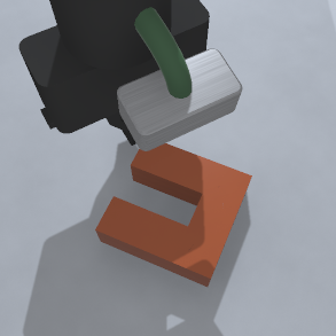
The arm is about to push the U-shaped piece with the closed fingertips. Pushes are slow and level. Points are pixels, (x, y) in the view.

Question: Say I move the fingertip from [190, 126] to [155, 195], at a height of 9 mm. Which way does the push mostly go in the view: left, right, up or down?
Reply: down

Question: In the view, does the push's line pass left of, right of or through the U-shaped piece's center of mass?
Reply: Left of it

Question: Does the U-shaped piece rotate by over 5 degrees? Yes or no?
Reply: Yes
